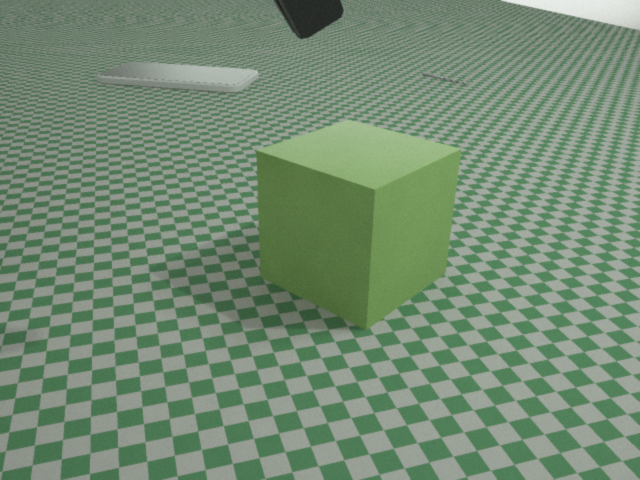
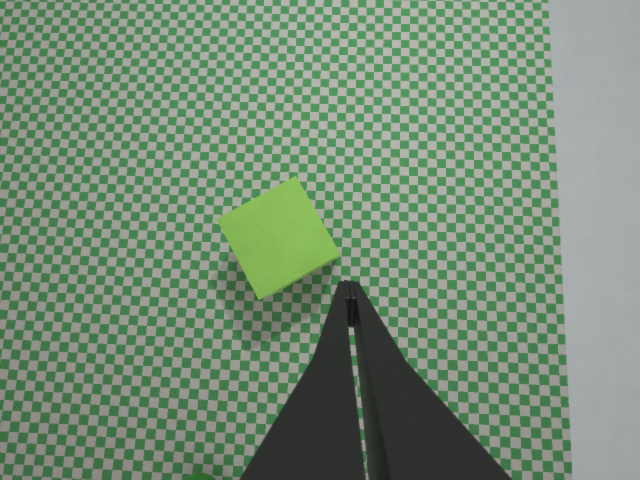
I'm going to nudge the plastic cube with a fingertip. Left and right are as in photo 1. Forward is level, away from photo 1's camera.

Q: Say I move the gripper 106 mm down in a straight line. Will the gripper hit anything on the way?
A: No.
